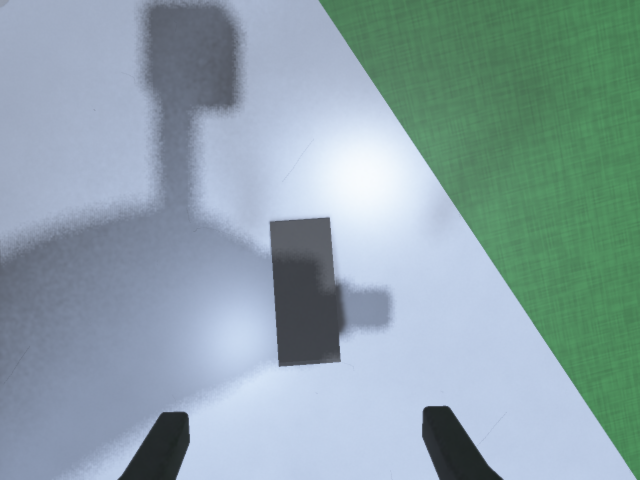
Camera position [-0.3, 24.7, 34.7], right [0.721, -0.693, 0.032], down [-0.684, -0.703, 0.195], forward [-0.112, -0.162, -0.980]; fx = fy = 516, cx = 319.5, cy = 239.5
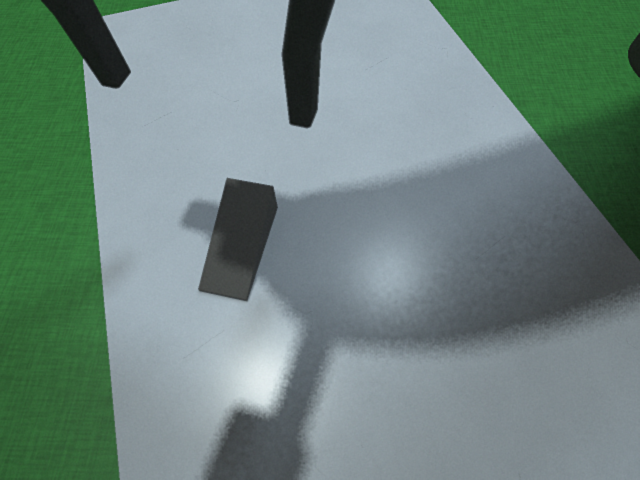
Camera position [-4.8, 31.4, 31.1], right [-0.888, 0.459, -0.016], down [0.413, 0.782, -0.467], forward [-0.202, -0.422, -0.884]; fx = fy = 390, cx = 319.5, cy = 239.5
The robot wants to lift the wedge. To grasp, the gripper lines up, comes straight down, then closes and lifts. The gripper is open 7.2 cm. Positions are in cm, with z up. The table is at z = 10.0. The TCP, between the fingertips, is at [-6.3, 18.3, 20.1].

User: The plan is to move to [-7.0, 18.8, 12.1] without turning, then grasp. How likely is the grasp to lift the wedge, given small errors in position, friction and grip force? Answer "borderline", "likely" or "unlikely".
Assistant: borderline
